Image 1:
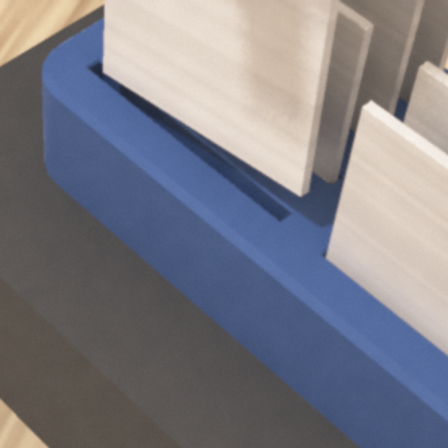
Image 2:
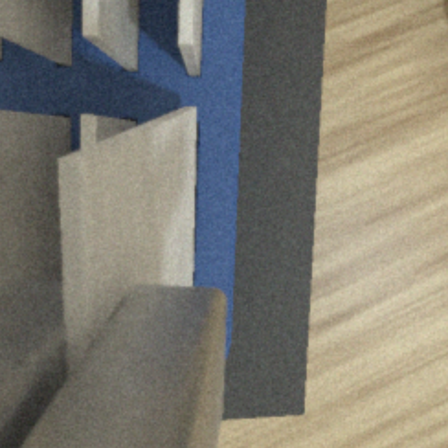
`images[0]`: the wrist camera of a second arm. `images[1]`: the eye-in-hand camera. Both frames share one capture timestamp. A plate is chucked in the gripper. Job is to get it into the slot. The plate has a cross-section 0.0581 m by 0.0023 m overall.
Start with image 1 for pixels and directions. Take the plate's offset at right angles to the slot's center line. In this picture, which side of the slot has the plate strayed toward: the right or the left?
It has strayed toward the right.
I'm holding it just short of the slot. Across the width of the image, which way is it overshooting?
To the right.
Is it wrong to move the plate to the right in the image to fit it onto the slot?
Yes
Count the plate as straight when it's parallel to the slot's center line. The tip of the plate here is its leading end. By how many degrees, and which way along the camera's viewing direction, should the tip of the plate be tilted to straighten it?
11° away from the camera
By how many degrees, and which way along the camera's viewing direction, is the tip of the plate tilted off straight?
11° toward the camera
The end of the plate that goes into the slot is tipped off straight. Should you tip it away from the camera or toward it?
away
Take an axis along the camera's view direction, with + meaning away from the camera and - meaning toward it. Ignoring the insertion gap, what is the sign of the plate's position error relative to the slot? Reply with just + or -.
-
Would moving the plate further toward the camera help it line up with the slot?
No
